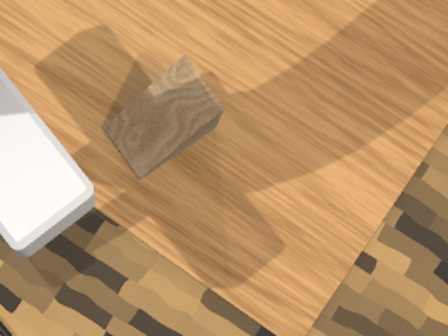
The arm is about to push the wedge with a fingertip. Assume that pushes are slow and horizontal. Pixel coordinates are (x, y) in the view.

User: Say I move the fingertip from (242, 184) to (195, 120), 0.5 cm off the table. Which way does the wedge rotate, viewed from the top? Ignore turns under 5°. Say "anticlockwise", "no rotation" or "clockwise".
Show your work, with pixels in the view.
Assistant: In the view, it goes mostly up.
The center of mass is at (172, 114). Projected to the push's height, it's at (171, 118).
The push's line passes right of the center of mass.
Pushing up, right of the center of mass, turns it counterclockwise.
Answer: anticlockwise
